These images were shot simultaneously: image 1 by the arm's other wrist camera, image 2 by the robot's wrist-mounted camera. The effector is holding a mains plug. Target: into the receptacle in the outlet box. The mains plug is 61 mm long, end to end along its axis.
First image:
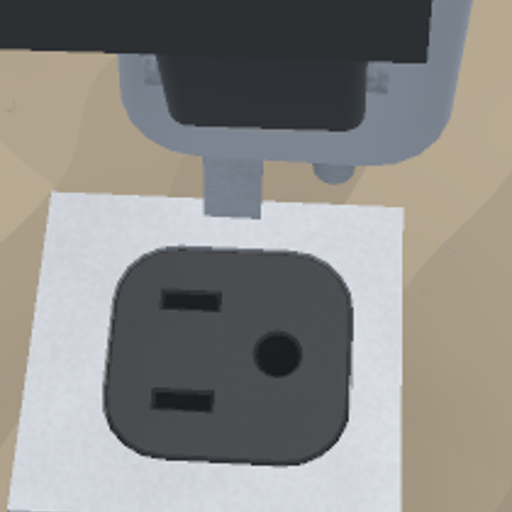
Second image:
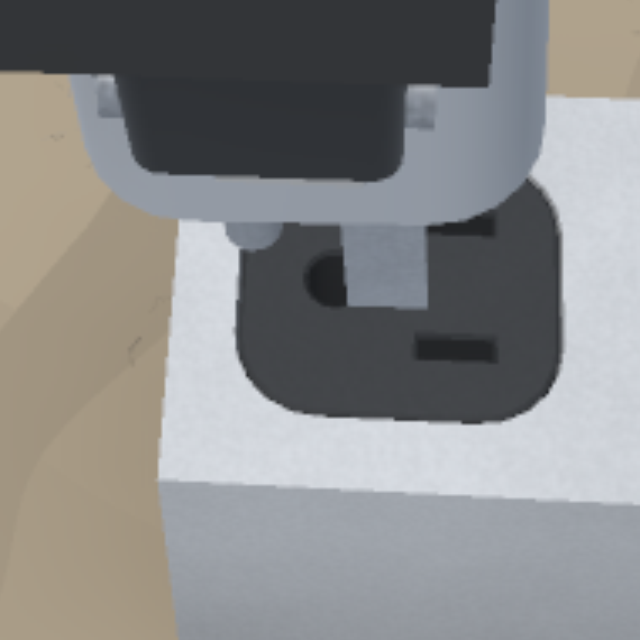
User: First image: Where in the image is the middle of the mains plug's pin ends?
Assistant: (281, 164)
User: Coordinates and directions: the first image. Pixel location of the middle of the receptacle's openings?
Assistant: (229, 351)
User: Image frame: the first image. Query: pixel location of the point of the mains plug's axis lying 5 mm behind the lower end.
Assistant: (282, 142)
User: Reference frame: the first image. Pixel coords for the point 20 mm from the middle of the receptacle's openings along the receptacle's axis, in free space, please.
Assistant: (222, 277)
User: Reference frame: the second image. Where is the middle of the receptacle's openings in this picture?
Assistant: (399, 281)
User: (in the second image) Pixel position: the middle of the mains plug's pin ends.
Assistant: (326, 228)
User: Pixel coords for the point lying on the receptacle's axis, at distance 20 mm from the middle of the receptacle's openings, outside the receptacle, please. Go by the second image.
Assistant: (404, 170)
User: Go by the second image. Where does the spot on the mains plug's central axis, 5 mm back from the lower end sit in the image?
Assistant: (323, 197)
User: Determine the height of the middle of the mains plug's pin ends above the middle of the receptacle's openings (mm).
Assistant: 27.8 mm
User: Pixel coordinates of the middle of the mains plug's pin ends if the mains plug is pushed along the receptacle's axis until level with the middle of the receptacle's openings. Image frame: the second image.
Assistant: (327, 381)
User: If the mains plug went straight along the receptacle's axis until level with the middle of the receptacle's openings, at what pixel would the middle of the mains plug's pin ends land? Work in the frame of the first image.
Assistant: (284, 275)
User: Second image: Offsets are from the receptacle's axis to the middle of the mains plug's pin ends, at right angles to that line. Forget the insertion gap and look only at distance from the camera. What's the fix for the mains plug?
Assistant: Move it away from the camera.
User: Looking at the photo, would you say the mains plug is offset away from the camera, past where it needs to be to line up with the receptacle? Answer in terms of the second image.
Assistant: No
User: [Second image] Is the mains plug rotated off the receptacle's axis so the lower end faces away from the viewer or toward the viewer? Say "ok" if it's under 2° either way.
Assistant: ok
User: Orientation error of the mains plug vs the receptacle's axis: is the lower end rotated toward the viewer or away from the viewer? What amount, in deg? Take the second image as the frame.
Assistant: 0°
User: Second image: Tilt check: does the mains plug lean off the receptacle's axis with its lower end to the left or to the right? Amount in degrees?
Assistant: Right, 2°
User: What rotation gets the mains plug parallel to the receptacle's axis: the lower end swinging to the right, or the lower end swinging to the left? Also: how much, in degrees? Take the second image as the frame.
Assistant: Left, 2°
